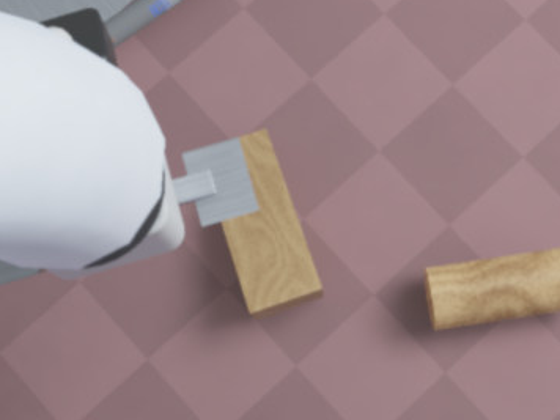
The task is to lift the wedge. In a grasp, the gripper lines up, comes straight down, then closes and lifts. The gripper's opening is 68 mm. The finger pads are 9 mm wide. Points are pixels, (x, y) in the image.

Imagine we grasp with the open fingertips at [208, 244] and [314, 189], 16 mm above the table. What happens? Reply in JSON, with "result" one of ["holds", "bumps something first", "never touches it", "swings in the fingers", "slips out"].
{"result": "holds"}
